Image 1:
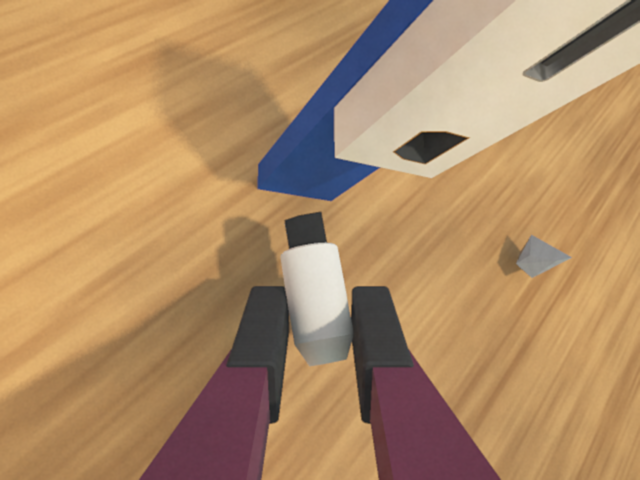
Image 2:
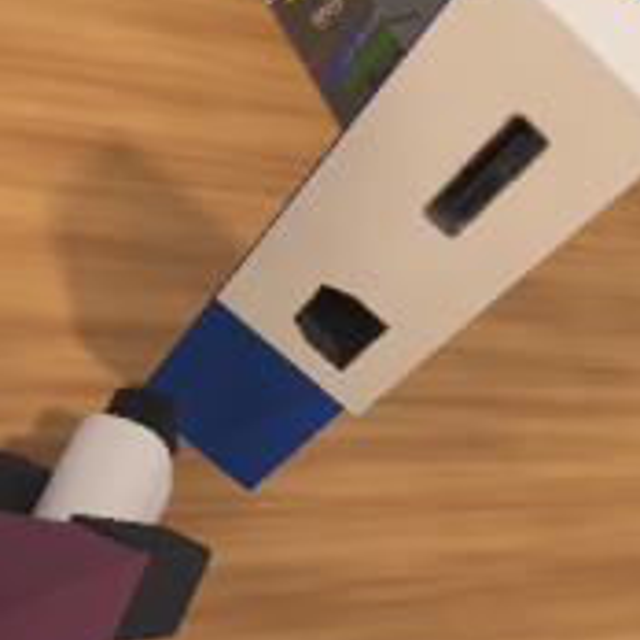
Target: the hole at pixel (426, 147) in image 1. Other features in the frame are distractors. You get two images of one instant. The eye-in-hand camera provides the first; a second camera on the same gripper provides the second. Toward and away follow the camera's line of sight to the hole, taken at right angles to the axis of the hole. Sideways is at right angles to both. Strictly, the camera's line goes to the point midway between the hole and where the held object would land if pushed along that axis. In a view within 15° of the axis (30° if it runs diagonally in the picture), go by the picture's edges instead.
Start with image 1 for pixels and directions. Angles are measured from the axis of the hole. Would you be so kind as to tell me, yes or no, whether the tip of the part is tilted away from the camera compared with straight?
No

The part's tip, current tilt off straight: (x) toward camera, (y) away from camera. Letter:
x

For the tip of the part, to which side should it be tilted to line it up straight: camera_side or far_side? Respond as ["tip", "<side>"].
["tip", "far_side"]

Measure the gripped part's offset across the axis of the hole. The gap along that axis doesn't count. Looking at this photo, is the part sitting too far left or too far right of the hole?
It's sitting too far left.

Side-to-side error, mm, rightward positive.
-31.7 mm

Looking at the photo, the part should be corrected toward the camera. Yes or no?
Yes

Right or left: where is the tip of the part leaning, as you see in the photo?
left

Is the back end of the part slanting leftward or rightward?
It slants rightward.
